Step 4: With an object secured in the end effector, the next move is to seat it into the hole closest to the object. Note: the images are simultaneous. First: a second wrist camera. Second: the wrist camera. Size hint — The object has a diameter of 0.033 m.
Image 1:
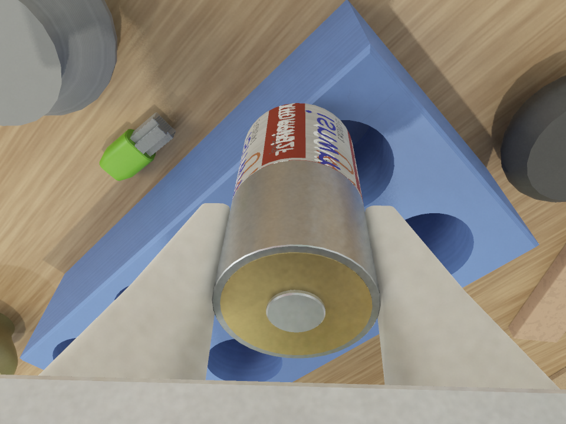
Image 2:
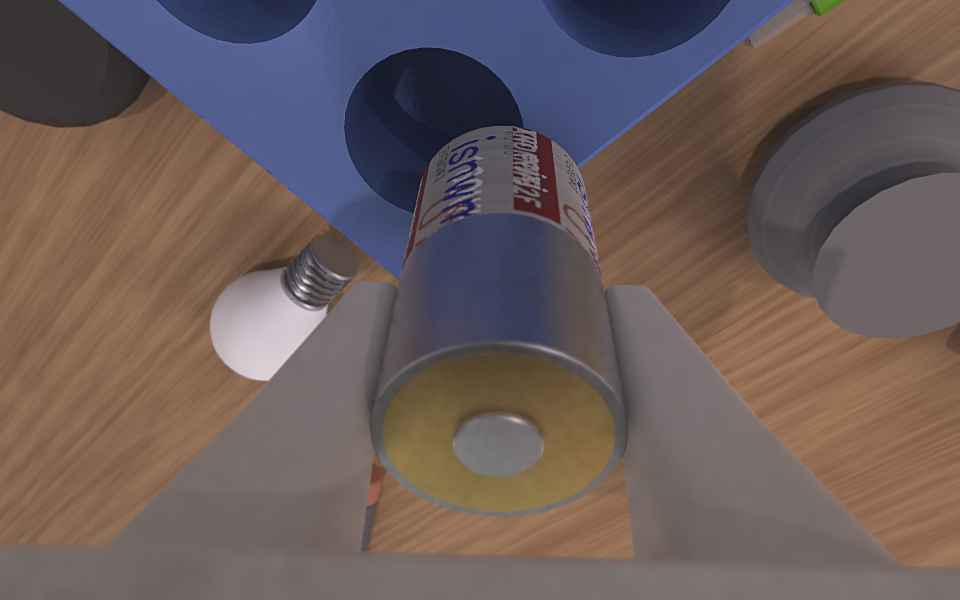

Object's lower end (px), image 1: [298, 153]
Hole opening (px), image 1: [339, 170]
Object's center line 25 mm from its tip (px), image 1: [297, 201]
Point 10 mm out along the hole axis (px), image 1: [342, 187]
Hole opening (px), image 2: [434, 138]
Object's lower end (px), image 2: [501, 203]
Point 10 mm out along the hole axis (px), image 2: [427, 161]
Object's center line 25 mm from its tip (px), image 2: [500, 277]
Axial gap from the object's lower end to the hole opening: 7 mm
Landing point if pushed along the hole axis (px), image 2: [503, 186]
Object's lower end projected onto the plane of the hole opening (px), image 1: [297, 142]
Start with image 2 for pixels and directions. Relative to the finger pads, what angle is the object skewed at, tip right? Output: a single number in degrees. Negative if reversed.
0
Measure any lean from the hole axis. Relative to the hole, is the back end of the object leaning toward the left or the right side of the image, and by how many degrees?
Toward the right side, 2 degrees
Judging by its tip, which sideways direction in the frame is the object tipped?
Left
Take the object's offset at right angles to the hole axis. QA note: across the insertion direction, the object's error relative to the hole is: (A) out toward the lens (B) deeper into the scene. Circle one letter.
B
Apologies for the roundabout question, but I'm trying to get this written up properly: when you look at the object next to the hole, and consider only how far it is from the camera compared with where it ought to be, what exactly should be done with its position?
Move it closer to the camera
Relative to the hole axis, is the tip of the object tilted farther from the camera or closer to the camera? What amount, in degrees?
0°
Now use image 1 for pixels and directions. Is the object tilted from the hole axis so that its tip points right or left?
Right
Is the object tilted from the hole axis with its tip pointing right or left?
Right
